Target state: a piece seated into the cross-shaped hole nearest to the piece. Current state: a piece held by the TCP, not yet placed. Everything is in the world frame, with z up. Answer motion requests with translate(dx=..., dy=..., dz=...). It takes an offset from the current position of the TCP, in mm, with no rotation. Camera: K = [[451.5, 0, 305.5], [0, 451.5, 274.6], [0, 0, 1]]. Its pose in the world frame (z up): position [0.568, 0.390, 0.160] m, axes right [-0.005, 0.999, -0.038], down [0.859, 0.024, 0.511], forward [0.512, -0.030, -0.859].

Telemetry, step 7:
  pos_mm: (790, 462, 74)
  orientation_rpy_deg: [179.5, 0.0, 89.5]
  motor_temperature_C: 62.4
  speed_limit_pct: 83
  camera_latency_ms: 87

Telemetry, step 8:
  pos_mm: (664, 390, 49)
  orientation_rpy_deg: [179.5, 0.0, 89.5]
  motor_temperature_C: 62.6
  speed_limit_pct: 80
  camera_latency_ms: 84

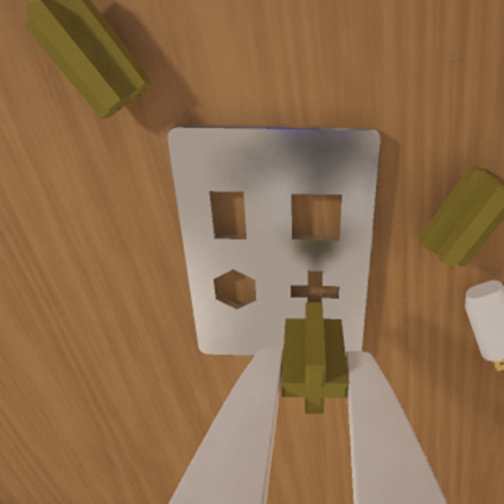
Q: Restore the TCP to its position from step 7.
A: translate(dx=126, dy=72, dz=25)
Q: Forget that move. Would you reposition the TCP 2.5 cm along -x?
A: translate(dx=-25, dy=0, dz=0)
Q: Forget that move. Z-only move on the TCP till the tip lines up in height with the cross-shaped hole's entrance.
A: translate(dx=0, dy=0, dz=-26)
